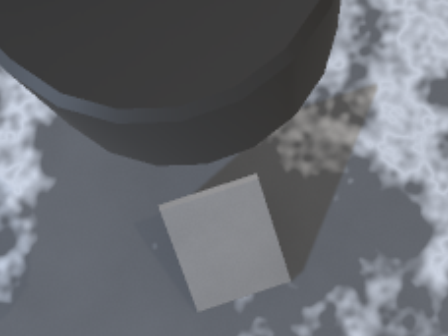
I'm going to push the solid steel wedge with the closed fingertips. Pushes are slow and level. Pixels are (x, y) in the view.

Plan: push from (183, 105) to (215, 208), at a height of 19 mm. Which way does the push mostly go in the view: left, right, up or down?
down

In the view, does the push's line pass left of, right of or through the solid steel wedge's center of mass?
Through it

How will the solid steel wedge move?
It slides along with almost no turn.
